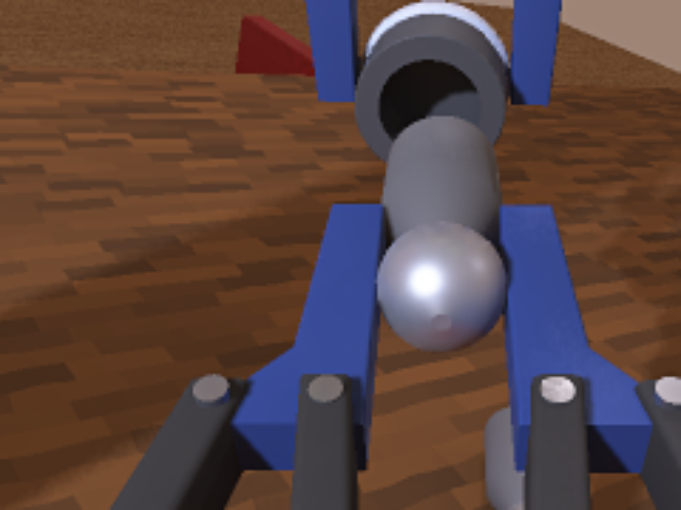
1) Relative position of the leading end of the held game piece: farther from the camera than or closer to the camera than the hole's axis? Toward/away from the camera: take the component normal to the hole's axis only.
farther
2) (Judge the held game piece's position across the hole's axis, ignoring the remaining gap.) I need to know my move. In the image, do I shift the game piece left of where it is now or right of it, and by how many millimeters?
Left of it, 4.5 mm
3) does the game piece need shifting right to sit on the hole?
no
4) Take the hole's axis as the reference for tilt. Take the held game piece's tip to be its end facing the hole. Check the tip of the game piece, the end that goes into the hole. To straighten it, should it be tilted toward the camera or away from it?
Toward the camera
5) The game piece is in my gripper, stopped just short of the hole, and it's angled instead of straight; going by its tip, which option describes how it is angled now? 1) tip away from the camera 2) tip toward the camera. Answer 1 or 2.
1
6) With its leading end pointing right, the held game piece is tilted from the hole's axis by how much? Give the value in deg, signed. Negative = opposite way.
-2
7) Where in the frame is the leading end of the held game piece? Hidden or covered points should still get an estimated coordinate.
[442, 166]
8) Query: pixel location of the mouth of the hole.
[429, 109]
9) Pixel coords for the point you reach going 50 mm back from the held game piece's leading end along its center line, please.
[441, 288]
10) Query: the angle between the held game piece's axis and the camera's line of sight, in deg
22°
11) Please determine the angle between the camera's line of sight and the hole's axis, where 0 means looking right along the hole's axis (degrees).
22°
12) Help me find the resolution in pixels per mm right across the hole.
4.4
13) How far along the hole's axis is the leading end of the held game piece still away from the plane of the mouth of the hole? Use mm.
19.2 mm
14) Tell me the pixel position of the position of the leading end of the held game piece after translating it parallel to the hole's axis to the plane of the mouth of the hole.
[446, 131]
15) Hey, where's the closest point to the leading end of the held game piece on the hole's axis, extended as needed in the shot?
[423, 143]
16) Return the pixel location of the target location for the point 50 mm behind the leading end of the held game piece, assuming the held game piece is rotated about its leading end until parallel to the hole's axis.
[426, 301]
